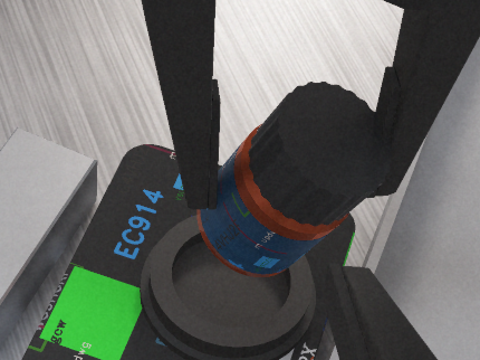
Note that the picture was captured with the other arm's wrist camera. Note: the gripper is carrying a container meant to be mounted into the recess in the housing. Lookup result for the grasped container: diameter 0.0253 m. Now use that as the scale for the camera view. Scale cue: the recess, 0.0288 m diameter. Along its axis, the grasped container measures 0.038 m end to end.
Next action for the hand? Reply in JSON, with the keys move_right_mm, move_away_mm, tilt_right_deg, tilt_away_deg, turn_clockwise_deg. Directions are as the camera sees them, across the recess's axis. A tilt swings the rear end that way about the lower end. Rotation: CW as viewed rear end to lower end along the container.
{"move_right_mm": -0.6, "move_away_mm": 0.9, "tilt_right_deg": -19, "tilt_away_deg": 5, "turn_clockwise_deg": 0}
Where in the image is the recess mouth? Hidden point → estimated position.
(231, 275)
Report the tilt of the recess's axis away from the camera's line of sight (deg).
35
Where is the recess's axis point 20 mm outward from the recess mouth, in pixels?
(244, 225)
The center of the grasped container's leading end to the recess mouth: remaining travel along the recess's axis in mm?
20.4 mm
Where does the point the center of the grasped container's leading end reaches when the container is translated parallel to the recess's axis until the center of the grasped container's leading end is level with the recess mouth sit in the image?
(233, 279)
